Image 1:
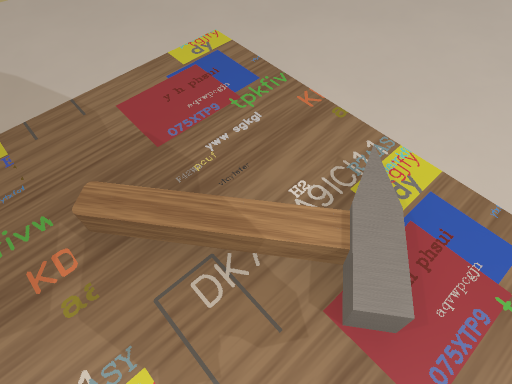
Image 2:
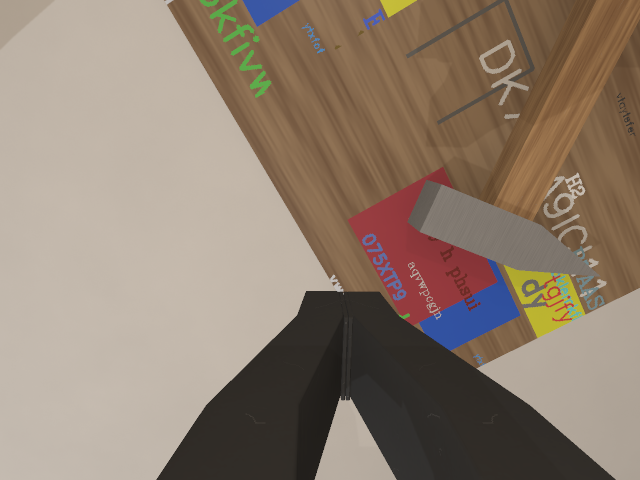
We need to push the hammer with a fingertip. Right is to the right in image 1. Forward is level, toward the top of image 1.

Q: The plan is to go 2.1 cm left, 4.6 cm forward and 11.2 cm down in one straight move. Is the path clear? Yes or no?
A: No
